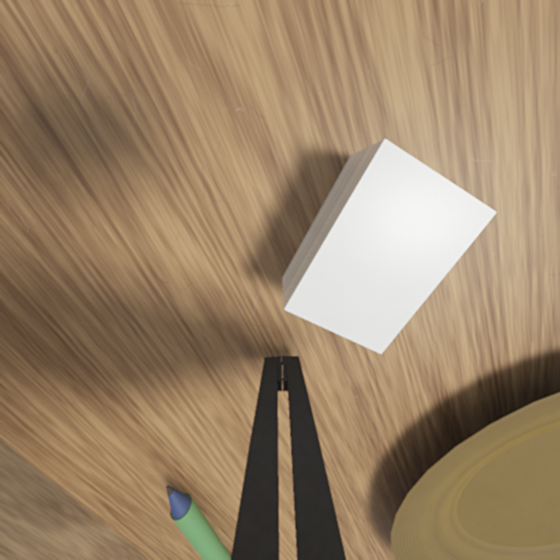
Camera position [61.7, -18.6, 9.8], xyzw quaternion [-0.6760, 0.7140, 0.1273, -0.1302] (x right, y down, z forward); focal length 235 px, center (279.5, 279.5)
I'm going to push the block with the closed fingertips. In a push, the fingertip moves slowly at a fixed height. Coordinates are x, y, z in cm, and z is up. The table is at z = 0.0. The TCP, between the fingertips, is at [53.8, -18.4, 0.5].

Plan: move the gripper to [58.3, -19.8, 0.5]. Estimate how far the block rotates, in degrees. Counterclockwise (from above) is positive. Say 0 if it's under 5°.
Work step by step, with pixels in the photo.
The push goes from [281, 361] to [309, 273].
In the photo, it goes mostly up.
The center of mass is at [365, 252]. Projected to the push's height, it's at [356, 246].
The push's line passes left of the center of mass.
Pushing up, left of the center of mass, turns it clockwise.
Answer: -9

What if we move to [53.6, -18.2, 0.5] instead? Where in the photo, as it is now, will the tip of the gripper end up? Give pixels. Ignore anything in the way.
[278, 364]

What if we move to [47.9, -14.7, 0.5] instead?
[222, 447]
